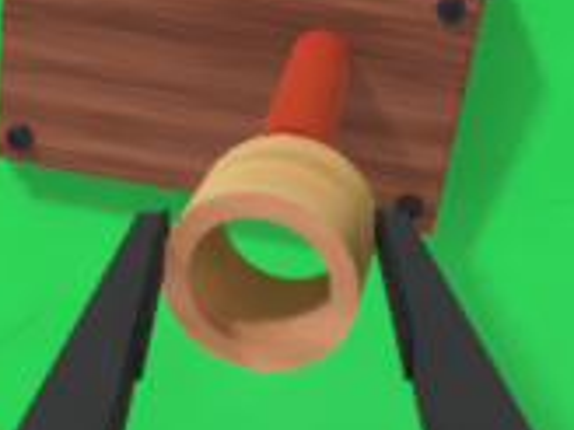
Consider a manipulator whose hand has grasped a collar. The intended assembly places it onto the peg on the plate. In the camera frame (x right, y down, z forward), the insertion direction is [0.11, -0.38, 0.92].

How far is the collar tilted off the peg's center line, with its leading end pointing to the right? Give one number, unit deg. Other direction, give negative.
5

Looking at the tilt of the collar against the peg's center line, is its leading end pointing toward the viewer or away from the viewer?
toward

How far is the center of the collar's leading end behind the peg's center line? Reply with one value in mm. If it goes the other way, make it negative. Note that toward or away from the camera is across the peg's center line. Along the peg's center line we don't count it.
7.3

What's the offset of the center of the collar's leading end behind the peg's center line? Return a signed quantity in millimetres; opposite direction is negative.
7.3
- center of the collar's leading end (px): (288, 219)
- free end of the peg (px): (290, 163)
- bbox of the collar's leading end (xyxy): [200, 135, 378, 298]
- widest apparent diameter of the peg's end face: 78 px
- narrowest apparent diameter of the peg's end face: 73 px
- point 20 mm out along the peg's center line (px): (274, 218)
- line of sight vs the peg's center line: 20 degrees
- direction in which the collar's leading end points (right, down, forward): [0.22, -0.44, 0.87]
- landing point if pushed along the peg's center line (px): (289, 214)
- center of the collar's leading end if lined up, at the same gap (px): (289, 167)
